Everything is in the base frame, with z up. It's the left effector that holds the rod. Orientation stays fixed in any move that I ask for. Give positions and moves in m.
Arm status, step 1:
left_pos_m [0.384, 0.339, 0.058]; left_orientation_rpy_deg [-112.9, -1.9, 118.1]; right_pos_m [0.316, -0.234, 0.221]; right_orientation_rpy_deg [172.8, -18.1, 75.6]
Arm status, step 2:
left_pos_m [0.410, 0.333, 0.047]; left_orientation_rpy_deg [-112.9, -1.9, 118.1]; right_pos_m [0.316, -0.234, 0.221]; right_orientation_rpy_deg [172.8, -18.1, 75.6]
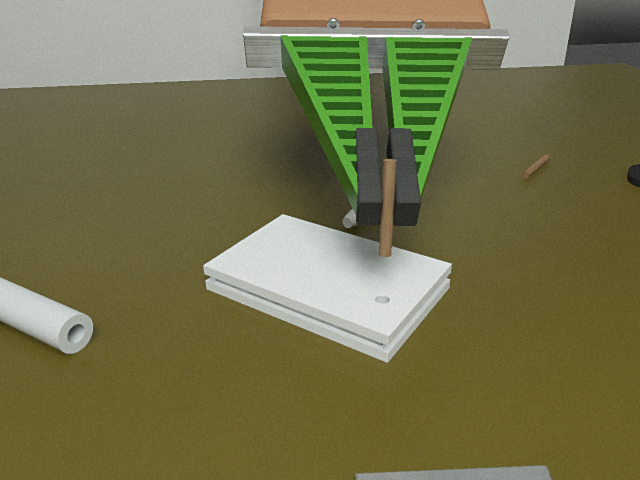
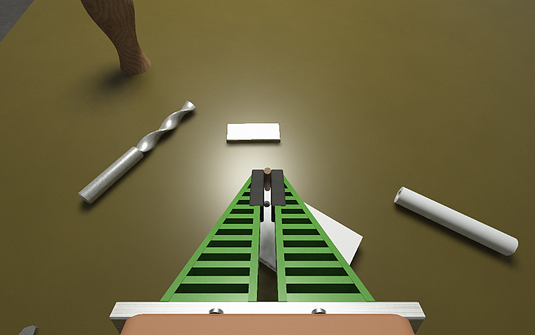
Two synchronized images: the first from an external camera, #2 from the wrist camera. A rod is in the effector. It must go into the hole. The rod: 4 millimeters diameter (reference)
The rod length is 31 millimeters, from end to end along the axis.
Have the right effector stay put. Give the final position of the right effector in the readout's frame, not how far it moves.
[0.316, -0.234, 0.221]

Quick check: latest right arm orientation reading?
[172.8, -18.1, 75.6]
